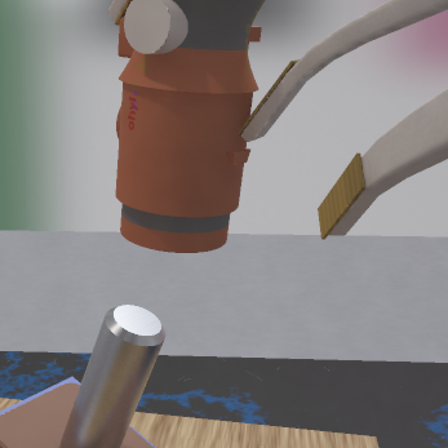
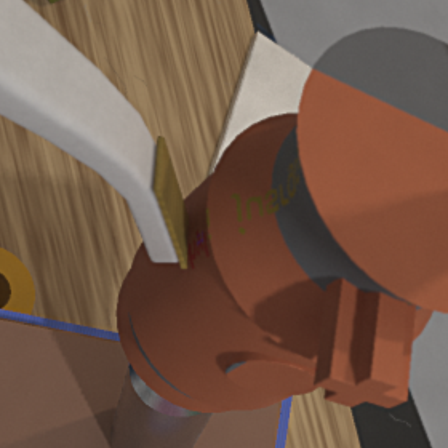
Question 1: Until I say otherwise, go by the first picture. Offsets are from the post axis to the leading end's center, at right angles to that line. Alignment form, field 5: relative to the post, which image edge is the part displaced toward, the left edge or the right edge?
Right edge
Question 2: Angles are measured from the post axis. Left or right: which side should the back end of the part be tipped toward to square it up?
Right
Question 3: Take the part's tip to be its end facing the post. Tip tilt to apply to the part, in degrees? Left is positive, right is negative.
+15°
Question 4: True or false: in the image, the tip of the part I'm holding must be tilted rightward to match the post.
False
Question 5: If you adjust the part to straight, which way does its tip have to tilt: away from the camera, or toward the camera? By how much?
Away from the camera, 6 degrees
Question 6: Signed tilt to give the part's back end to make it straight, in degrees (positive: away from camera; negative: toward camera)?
-6°
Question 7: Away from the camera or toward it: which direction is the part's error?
Away from the camera.
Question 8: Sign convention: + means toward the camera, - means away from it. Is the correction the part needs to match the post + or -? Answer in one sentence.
The correction is +.
